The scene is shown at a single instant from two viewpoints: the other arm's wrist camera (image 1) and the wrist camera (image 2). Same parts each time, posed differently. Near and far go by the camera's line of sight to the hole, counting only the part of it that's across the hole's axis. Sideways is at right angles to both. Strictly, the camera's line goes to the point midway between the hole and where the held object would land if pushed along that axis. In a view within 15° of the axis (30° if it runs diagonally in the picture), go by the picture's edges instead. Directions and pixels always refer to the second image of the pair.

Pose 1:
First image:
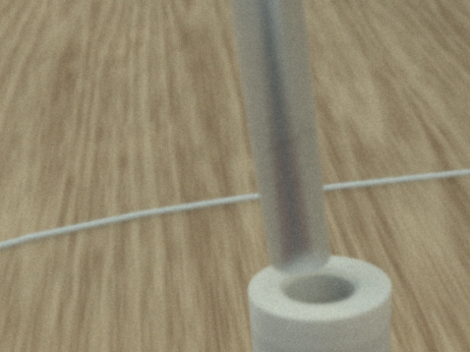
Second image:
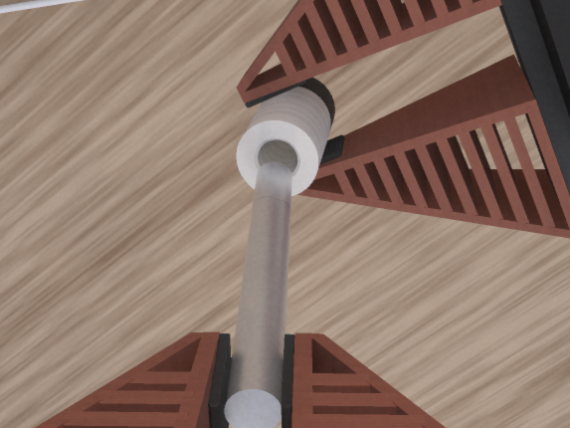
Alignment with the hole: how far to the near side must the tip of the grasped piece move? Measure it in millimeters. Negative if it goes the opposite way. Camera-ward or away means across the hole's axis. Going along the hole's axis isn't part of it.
2.4
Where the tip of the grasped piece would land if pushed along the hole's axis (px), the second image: (276, 171)

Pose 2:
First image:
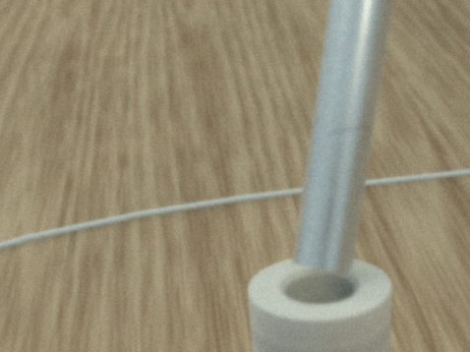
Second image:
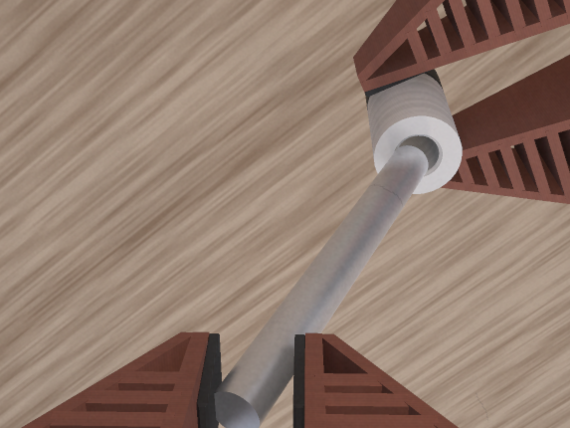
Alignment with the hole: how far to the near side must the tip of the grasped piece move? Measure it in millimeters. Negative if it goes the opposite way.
0.1
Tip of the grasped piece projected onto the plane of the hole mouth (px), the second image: (409, 158)

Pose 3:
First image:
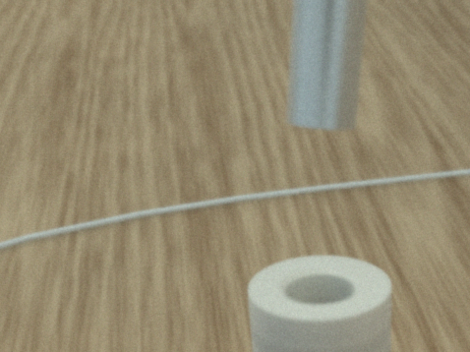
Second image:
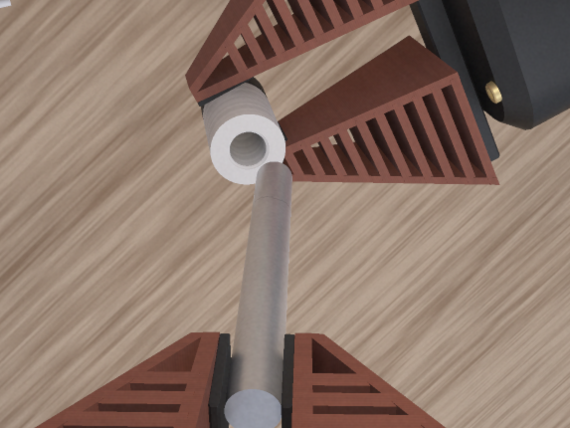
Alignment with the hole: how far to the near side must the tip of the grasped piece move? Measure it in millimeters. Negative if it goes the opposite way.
-1.5
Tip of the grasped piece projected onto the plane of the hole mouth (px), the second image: (260, 139)

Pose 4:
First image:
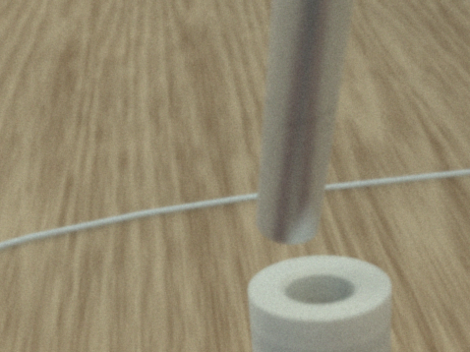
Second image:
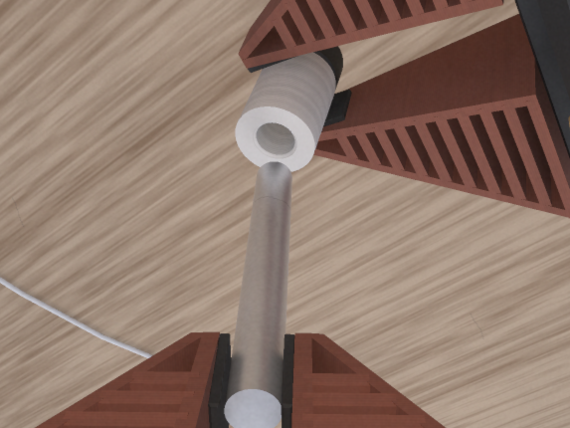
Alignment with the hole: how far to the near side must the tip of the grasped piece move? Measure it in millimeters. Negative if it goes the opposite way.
2.0
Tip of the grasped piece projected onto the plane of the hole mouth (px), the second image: (284, 152)

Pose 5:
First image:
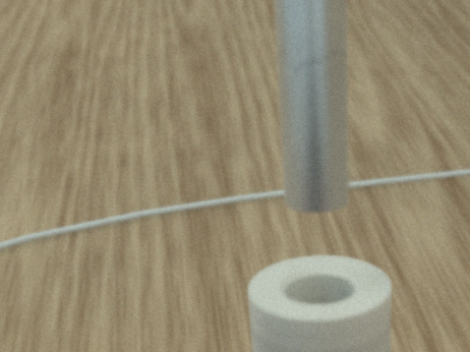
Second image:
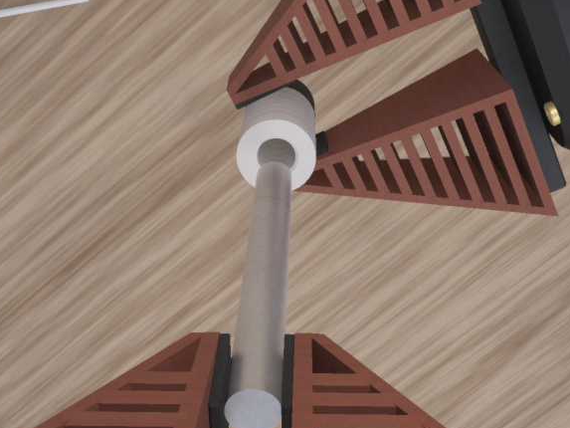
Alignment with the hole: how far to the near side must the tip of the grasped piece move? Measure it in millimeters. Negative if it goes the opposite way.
0.0
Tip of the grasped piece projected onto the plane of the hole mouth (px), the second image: (276, 157)
